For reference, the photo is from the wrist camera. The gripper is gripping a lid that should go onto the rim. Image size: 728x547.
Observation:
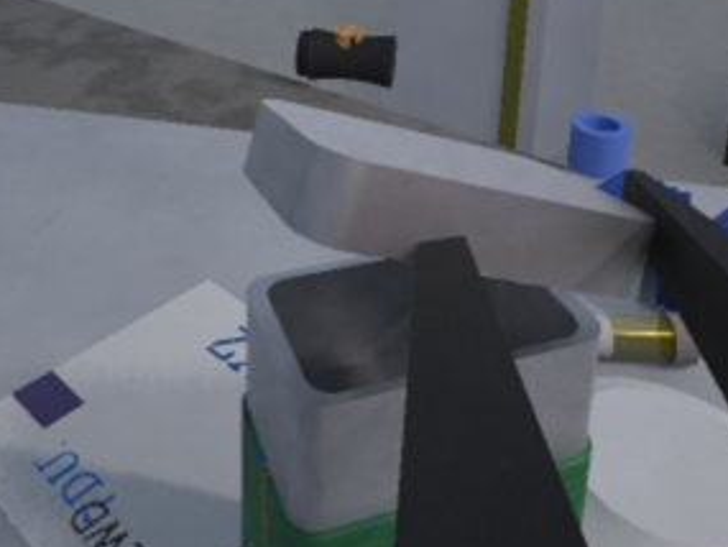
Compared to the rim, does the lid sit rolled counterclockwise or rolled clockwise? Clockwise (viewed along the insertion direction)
Clockwise
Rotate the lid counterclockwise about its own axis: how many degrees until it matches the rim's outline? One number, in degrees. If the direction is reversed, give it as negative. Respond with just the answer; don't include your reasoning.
2.1
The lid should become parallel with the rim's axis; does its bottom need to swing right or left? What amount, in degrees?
11.5 degrees right
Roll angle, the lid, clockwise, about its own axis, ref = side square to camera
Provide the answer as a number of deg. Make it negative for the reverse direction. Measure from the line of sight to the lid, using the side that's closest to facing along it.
-31.9
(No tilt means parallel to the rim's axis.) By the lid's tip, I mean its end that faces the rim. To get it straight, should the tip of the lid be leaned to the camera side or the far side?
Lean it 19.1° to the far side.
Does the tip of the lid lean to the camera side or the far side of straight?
It leans to the camera side, by 19.1°.
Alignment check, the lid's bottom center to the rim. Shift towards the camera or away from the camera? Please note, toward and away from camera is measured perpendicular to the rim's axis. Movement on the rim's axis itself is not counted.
Away
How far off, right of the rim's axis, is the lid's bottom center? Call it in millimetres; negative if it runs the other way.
1.4
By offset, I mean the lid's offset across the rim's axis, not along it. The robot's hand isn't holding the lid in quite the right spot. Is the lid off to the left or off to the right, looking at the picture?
It's off to the right.
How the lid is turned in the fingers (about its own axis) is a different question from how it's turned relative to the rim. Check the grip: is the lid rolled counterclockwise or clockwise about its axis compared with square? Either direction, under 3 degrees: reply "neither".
Counterclockwise
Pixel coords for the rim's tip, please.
(419, 306)
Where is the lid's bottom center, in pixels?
(432, 230)
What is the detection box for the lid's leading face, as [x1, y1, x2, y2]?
[232, 162, 657, 306]
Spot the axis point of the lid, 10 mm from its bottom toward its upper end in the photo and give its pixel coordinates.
(447, 173)
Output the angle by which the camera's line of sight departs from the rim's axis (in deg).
53.0
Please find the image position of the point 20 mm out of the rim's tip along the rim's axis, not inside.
(425, 207)
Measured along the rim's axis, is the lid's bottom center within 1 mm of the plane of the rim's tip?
No
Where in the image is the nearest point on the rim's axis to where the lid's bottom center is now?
(424, 220)
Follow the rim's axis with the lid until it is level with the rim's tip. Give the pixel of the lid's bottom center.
(426, 318)
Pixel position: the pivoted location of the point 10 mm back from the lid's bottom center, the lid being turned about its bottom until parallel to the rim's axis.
(435, 177)
